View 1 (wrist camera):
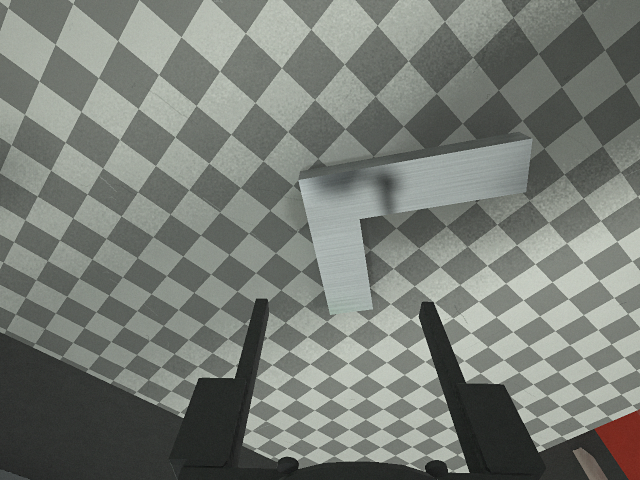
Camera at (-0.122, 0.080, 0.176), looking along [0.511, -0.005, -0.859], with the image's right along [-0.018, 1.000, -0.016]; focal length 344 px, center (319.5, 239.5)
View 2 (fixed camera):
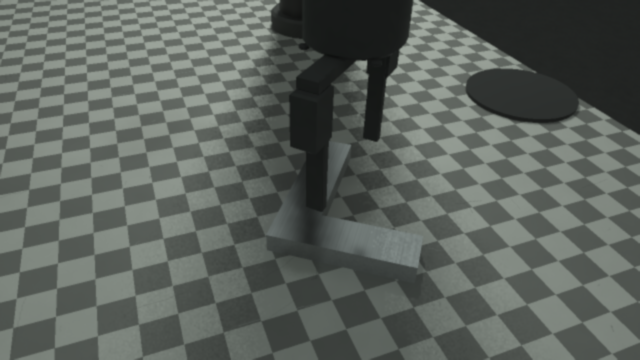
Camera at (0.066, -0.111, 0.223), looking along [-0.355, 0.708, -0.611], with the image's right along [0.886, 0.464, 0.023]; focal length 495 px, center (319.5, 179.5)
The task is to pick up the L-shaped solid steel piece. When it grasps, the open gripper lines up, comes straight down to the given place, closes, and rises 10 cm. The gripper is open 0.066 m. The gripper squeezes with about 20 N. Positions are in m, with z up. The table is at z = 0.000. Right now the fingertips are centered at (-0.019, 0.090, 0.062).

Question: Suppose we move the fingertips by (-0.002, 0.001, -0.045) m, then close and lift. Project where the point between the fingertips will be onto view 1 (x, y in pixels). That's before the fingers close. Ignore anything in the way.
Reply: (341, 249)

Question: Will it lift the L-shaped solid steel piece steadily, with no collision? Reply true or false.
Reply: false
